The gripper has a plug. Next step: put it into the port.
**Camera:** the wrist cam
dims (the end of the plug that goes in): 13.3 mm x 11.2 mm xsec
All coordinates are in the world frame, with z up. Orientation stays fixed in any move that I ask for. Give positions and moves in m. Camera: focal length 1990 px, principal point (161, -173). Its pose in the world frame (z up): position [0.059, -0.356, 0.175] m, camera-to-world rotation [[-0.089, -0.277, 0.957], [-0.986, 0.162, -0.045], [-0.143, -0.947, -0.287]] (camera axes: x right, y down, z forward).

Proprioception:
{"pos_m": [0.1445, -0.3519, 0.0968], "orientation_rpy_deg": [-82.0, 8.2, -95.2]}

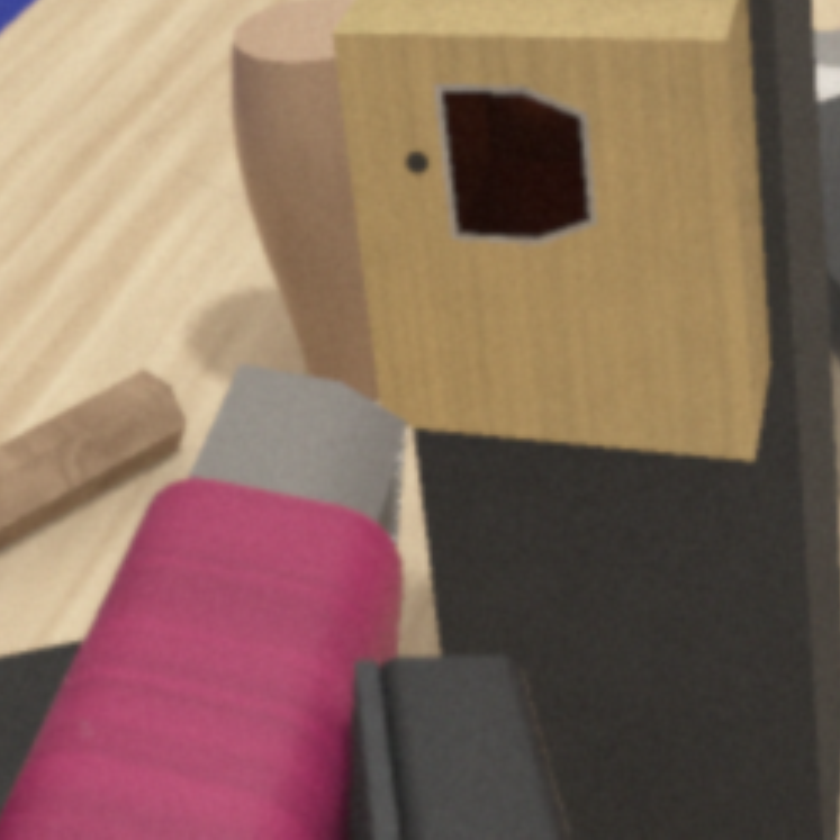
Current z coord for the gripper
0.0968 m

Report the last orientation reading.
[-82.0, 8.2, -95.2]

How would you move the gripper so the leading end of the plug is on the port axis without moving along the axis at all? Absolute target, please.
[0.1428, -0.3553, 0.0953]
